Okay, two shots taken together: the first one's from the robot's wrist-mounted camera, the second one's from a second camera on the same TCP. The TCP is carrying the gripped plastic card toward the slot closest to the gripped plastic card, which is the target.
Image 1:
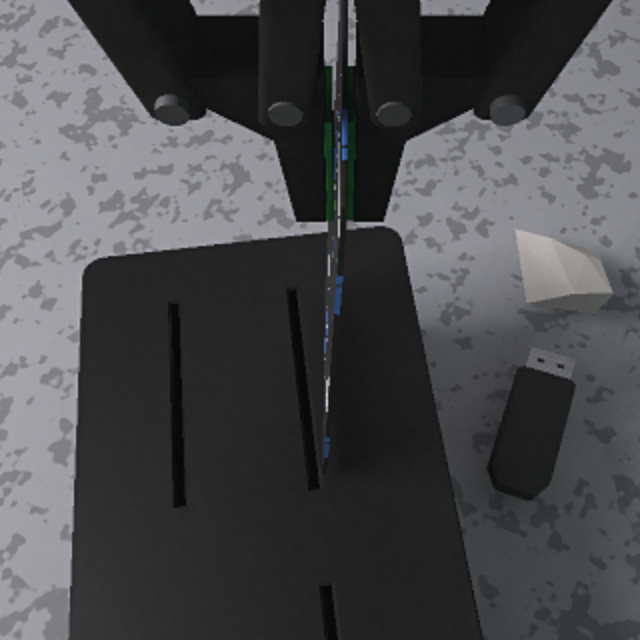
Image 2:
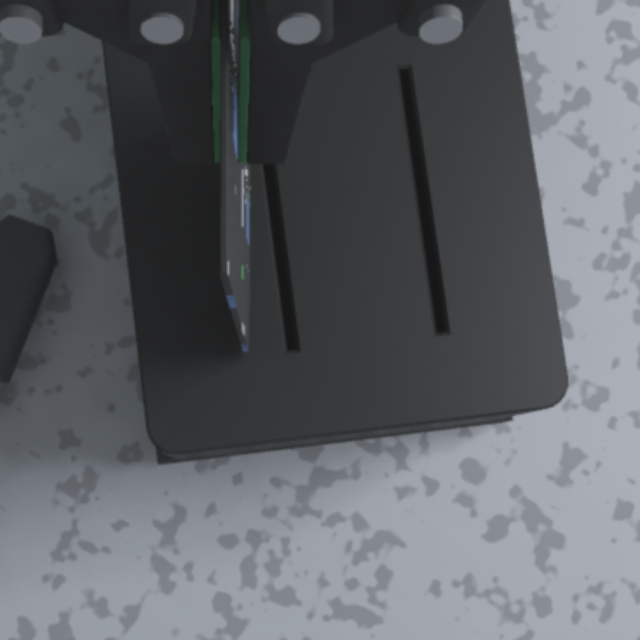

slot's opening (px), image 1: (303, 381)
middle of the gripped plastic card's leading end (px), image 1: (326, 371)
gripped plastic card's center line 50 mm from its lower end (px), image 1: (334, 231)
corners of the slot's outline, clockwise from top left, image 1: (288, 290), (296, 289), (319, 485), (310, 486)
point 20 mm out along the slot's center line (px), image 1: (297, 337)
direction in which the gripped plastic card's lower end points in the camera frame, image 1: [-0.05, 0.48, 0.87]
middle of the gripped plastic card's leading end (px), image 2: (247, 221)
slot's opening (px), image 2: (274, 215)
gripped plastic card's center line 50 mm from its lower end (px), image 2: (237, 140)
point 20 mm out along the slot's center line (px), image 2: (282, 185)
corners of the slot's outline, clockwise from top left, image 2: (252, 85), (262, 84), (296, 347), (286, 348)
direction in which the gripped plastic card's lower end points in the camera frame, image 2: [0.05, 0.08, 1.00]
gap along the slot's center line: 1.7 mm
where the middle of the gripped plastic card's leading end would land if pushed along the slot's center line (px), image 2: (246, 223)
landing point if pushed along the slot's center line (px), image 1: (326, 374)
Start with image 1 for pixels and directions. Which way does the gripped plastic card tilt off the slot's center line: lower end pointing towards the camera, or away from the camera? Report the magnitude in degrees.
towards, 1°
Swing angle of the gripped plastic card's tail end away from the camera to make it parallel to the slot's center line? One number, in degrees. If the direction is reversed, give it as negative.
-1
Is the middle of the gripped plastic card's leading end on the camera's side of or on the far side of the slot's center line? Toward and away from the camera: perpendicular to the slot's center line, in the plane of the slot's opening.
far side
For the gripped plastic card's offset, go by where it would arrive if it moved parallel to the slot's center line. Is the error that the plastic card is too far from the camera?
Yes
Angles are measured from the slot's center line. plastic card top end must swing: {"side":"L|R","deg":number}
{"side":"L","deg":4}
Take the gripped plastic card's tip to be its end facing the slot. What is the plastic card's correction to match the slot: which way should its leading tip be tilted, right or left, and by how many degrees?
Right, 4 degrees
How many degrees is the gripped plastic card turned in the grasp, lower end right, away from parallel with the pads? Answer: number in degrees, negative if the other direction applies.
-3
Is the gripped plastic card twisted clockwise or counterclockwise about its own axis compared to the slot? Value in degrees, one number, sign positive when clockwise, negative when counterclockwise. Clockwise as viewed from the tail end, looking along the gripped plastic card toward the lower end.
+7
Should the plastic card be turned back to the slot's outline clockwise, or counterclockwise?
counterclockwise
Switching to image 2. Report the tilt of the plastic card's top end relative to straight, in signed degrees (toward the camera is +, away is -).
+2°
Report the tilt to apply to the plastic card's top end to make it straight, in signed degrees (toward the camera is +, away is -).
-2°
